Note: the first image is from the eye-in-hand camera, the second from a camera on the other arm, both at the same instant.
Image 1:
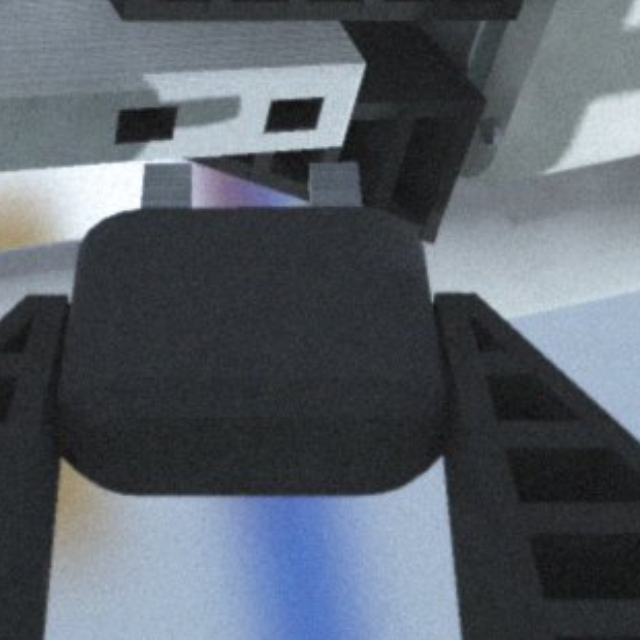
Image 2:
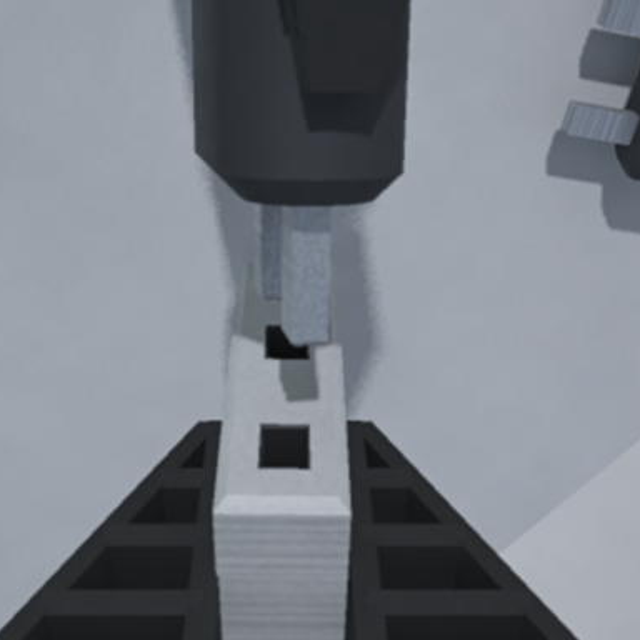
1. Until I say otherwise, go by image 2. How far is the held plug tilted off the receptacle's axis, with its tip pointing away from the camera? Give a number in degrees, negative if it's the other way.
-19
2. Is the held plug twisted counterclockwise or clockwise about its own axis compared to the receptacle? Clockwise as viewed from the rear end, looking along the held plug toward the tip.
counterclockwise
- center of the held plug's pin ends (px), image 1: [250, 172]
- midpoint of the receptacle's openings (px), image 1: [221, 120]
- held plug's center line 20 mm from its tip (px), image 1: [251, 276]
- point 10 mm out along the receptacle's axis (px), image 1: [244, 166]
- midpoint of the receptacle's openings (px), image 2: [285, 390]
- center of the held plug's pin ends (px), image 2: [287, 315]
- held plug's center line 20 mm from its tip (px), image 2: [288, 143]
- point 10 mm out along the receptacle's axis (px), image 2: [286, 323]
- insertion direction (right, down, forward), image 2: [0.00, 0.80, 0.59]
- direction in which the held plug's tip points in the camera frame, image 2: [-0.01, 0.95, 0.31]
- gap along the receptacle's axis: 11.5 mm
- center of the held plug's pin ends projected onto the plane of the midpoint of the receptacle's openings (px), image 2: [287, 392]
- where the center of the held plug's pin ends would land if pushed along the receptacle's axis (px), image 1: [224, 119]
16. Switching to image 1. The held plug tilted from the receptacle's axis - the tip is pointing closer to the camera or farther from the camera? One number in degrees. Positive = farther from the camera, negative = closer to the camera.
9
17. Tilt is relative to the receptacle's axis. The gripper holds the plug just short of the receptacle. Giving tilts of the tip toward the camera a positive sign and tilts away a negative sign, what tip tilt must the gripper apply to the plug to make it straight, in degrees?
+9°
